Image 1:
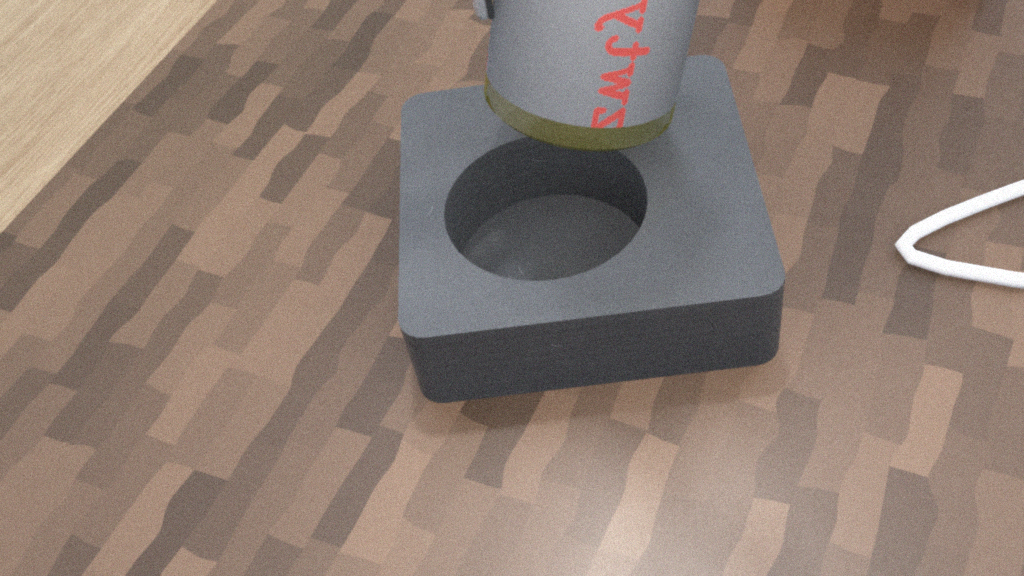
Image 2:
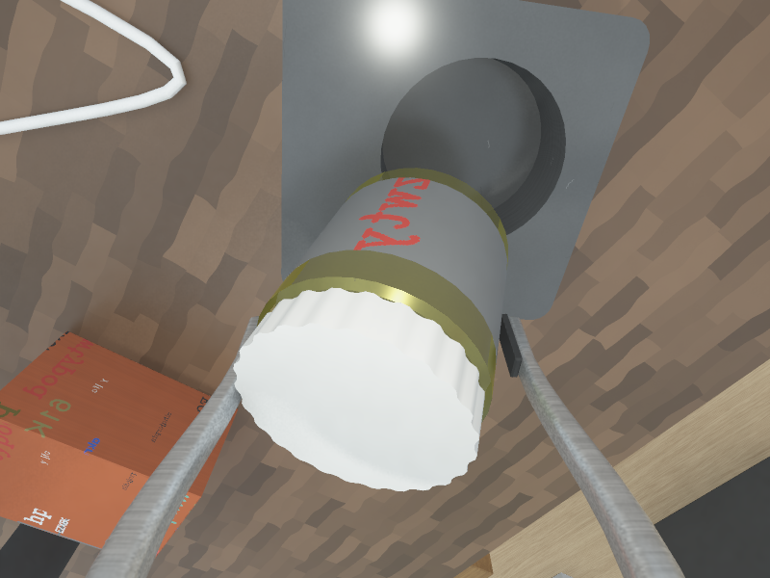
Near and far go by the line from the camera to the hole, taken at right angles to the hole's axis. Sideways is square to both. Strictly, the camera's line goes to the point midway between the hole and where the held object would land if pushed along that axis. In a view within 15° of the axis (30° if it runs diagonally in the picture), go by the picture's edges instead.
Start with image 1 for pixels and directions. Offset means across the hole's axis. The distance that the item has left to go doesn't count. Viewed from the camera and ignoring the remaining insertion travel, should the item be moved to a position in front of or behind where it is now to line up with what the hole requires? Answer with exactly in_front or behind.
in_front
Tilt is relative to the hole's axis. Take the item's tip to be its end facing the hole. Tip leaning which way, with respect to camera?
Toward the camera.
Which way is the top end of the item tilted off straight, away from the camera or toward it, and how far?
Away from the camera, 10 degrees
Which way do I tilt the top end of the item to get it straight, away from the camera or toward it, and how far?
Toward the camera, 10 degrees
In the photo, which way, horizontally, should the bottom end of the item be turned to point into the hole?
Right
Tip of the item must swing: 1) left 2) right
2
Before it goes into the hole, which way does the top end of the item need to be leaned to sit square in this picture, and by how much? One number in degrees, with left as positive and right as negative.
14°
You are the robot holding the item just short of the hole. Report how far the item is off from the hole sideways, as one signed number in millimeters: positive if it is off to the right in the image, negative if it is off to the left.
+15.2 mm
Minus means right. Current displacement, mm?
-15.2 mm
